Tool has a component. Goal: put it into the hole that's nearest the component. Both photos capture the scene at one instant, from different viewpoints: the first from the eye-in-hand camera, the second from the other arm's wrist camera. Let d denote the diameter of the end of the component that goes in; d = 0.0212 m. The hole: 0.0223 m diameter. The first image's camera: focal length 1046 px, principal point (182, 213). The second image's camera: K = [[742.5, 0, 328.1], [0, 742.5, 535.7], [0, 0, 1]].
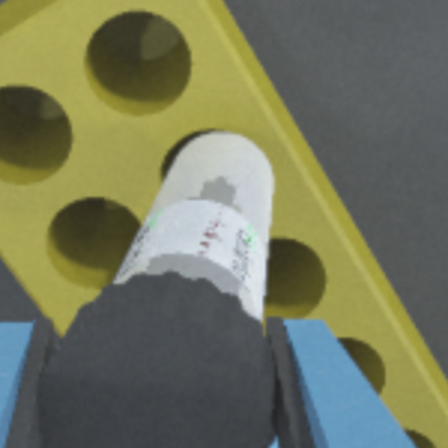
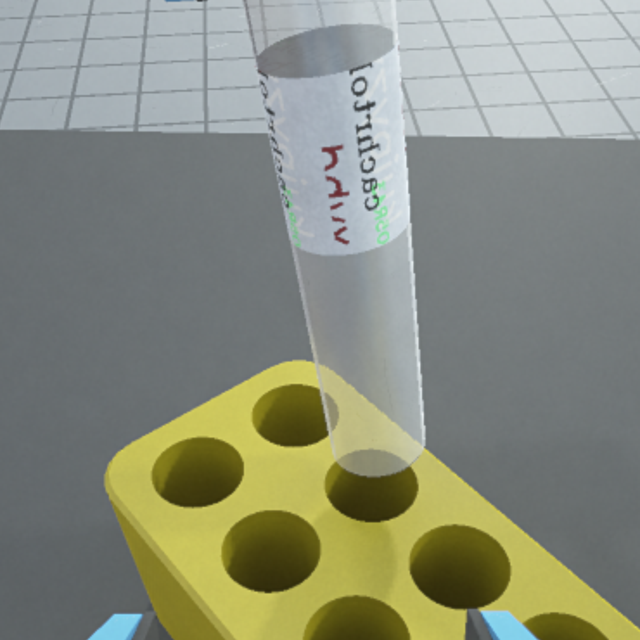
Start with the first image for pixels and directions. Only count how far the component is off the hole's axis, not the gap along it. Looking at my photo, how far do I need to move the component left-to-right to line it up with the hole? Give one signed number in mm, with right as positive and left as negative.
-2.2 mm
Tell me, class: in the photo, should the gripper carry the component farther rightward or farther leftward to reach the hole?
It should carry it farther leftward.
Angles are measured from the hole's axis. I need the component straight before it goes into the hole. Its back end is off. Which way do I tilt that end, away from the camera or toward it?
Away from the camera.
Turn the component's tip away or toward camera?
toward
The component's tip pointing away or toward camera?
away
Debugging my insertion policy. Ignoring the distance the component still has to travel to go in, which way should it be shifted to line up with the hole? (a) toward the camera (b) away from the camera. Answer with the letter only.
b
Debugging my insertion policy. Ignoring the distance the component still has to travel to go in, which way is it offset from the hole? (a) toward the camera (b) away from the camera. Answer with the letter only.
a
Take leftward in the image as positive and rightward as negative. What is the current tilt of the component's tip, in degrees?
-6°
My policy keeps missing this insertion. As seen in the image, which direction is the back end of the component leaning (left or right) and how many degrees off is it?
Left, 6 degrees
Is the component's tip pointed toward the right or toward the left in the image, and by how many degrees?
Toward the right, 6°
